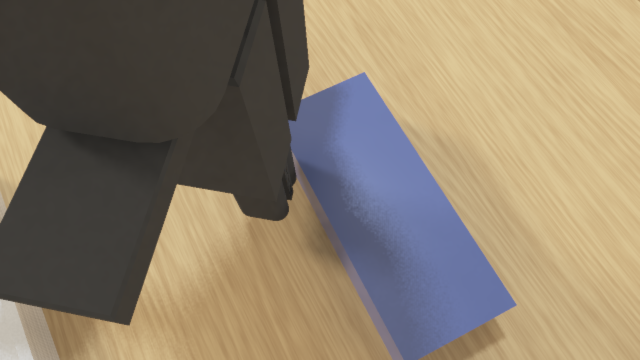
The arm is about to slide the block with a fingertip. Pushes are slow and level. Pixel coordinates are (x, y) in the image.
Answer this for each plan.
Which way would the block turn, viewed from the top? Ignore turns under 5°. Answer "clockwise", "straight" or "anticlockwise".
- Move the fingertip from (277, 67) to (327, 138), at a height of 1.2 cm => straight
